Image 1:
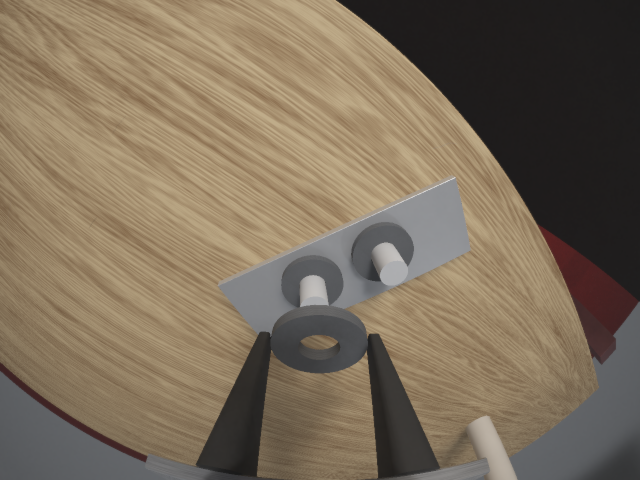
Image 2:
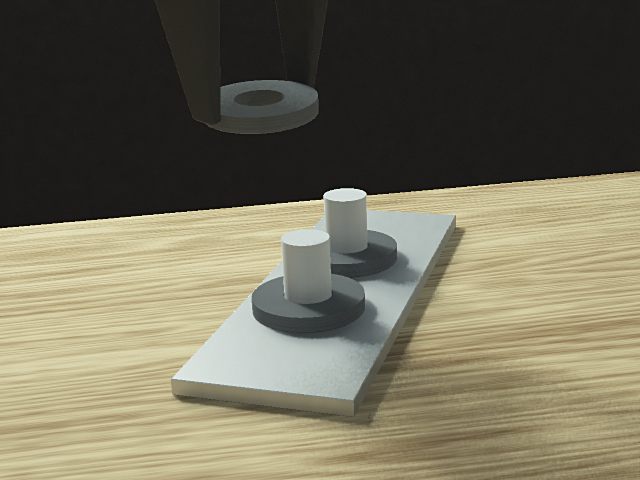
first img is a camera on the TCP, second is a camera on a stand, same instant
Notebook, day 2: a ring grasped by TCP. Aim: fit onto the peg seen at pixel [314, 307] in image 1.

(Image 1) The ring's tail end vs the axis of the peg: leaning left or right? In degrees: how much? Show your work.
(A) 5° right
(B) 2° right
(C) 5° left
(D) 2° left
Leading end at (319, 337)
10 mm back along its center line: (319, 354)
If it were straight, that would be at (320, 353)
The difference has a component of 2.0 px left
At about 2.27 px/mm, that's 2.0 / 2.27 = 0.9 mm
Its tail end leans asin(0.9 / 10) = 5° that way, so its leading end points right
So: C
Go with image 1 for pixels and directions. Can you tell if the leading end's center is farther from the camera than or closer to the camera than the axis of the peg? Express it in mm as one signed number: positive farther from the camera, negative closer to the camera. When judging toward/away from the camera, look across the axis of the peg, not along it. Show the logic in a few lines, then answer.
Image 1: leading end at (319, 337), peg at (314, 307)
Image 2: leading end at (260, 113), peg at (305, 237)
Let g be the gap along the axis, d the offset away from image 1's camera, and s the offset to the right in image 1
s ≈ 0.9 mm
In image 1 it looks 14.3 mm out along the axis: 0.65 g + 0.76 d = 14.3
In image 2 it looks 47.4 mm out along the axis: 0.94 g - 0.22 d + 0.26 s = 47.4
Solving: g = 45.5 mm, d = -20.1 mm
So: -20.1
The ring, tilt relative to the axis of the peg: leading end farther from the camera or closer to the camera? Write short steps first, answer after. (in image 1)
If it were straight, the ring would be seen about 47° from end-on
It's seen about 51° from end-on
Its tail end leans 51 - 47 = 4° farther from the camera, so its leading end points closer to the camera
So: closer
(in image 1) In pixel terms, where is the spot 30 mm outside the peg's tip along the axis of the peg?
(317, 342)
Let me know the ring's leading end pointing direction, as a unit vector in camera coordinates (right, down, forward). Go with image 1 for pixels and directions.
[0.01, -0.51, 0.86]
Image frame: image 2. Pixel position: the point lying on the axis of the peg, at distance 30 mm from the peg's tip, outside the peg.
(301, 161)
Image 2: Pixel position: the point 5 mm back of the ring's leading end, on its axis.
(259, 101)
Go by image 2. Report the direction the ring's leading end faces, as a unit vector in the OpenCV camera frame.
[0.04, 0.89, 0.45]
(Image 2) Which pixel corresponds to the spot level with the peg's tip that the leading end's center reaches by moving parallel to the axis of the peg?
(267, 227)
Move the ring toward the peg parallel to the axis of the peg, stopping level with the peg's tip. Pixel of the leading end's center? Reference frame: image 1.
(313, 282)
